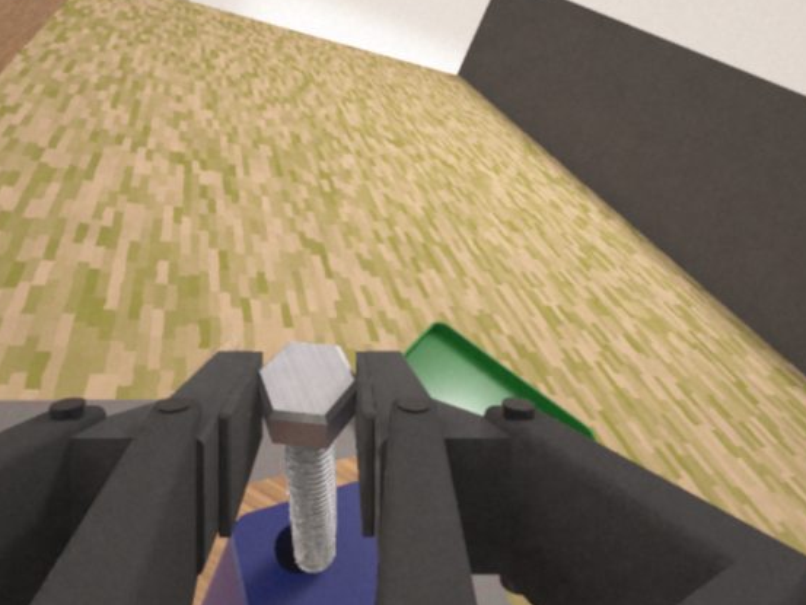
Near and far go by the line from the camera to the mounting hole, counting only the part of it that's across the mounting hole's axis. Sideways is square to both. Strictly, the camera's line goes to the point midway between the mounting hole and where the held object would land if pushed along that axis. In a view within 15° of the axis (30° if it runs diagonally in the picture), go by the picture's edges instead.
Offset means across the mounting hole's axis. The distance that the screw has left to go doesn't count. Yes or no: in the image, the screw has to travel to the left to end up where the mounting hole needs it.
Yes
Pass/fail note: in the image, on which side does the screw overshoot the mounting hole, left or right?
Right
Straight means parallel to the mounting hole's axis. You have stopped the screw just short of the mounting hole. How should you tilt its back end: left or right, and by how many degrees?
Right, 14°
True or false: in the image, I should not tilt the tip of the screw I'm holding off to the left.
False
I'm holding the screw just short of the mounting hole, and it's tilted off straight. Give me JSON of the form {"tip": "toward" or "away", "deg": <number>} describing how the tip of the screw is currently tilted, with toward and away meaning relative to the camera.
{"tip": "away", "deg": 10}
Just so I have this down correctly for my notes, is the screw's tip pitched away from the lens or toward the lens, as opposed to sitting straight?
Away
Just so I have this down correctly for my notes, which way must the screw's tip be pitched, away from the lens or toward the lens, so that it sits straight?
Toward
